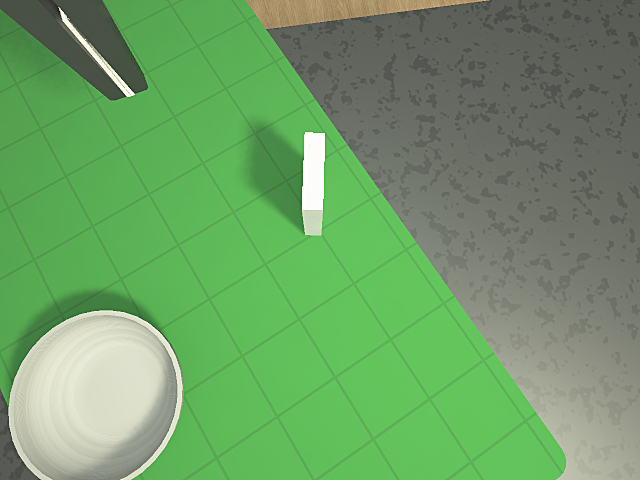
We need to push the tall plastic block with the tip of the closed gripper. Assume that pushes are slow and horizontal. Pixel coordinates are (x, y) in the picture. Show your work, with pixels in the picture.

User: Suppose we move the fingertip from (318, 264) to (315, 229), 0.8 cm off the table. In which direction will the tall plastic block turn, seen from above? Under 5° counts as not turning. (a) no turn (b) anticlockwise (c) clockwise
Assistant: Center of mass: (313, 189)
The line of the push goes through the center of mass.
That leaves almost no lever to turn it.
Answer: a
